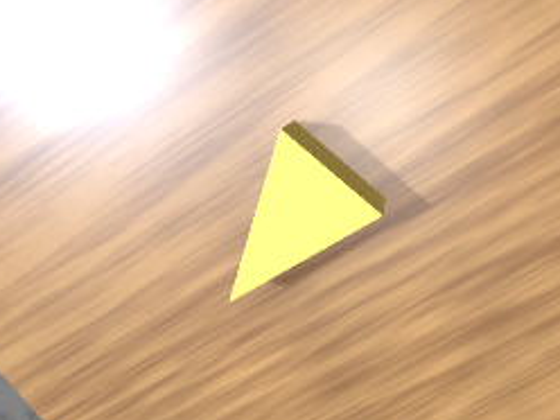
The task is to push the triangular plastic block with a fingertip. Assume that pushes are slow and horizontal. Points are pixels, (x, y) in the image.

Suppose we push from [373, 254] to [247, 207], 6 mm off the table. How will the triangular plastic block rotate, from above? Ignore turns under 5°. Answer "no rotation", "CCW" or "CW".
CW
